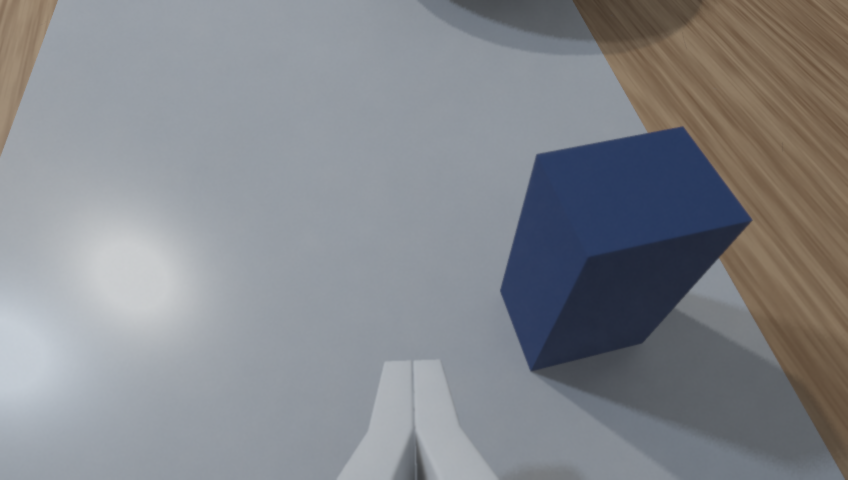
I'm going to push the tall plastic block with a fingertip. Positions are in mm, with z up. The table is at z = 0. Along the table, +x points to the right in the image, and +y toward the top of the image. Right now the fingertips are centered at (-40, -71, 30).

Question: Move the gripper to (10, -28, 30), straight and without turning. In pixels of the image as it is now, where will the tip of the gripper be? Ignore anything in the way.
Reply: (603, 231)

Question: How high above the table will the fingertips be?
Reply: 30 mm

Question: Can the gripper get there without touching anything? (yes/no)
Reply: no
